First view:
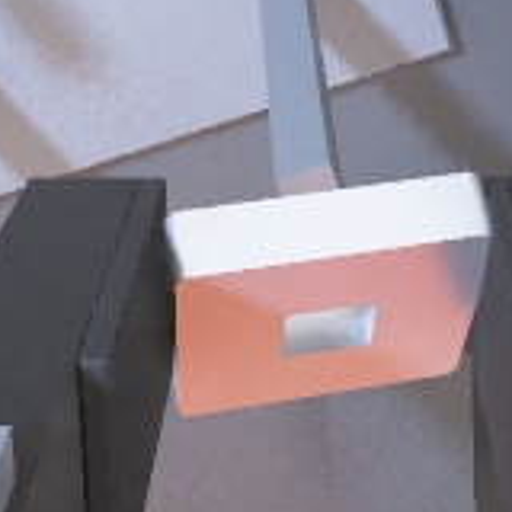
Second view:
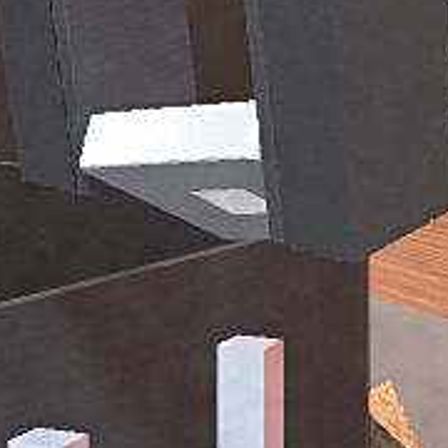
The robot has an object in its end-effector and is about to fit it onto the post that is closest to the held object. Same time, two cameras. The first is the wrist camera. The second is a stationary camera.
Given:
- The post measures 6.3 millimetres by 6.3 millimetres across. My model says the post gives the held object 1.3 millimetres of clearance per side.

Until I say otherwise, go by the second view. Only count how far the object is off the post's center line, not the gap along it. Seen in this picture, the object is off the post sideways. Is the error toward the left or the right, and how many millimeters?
Toward the left, 1.5 mm

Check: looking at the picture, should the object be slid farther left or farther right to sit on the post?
Farther right

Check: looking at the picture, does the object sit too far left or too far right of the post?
Too far left

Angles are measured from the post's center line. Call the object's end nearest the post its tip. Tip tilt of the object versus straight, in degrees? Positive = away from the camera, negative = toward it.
-24°

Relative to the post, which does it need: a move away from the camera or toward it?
away

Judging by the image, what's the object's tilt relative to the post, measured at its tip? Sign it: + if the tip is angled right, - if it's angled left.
-11°

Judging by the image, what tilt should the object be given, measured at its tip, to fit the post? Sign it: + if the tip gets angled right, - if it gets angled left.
11°
